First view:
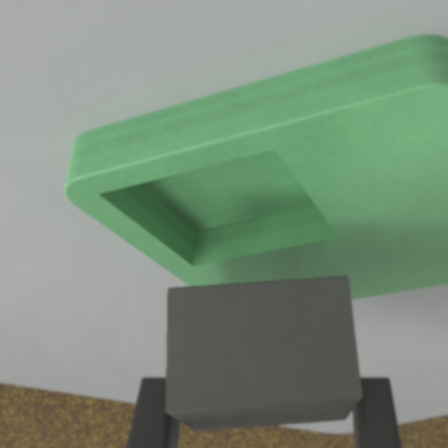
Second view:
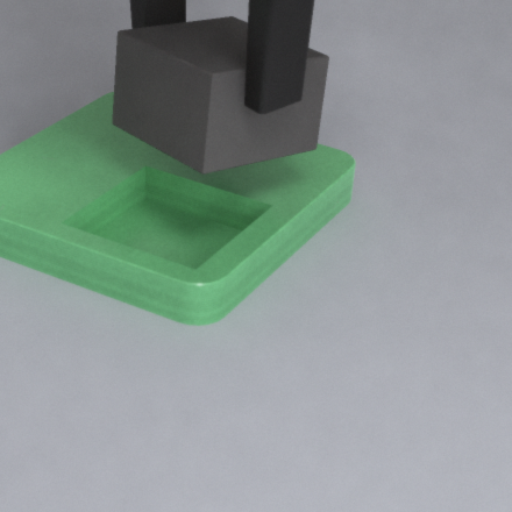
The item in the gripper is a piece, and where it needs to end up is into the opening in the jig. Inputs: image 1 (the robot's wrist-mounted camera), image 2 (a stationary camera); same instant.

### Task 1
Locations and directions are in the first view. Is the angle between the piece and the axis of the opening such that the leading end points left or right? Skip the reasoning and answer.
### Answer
left
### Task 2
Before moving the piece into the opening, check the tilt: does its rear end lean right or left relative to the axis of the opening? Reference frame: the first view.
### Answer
right
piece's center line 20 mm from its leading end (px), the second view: (222, 45)
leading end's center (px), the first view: (262, 306)
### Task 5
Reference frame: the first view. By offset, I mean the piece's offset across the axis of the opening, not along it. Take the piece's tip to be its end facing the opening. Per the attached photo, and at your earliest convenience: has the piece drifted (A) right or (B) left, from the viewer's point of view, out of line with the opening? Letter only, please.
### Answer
A
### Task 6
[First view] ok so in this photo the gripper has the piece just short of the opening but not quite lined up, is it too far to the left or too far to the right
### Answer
too far to the right
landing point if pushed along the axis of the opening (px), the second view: (211, 184)
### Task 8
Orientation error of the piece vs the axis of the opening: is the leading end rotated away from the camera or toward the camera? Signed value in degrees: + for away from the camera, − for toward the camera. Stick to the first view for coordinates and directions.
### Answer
-5
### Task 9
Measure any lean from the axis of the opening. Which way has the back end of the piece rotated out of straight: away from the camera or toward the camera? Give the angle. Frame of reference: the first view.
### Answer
Away from the camera, 5°
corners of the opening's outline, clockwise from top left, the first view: (98, 194), (275, 149), (338, 237), (193, 266)
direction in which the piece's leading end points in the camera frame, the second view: [-0.09, 0.88, 0.47]
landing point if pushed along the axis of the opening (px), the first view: (262, 253)
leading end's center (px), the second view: (213, 137)
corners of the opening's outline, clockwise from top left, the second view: (60, 223), (145, 165), (273, 205), (195, 269)
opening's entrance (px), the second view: (169, 214)
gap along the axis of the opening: 11.1 mm
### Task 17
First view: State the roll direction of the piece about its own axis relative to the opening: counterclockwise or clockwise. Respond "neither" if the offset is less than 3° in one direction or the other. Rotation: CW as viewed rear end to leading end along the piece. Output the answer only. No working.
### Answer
clockwise
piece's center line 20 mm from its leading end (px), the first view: (267, 414)
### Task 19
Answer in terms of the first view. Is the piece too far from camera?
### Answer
Yes
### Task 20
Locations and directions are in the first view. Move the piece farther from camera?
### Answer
No
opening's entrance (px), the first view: (227, 217)
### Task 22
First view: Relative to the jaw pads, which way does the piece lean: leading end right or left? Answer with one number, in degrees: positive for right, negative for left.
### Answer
-4
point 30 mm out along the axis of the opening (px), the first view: (223, 386)
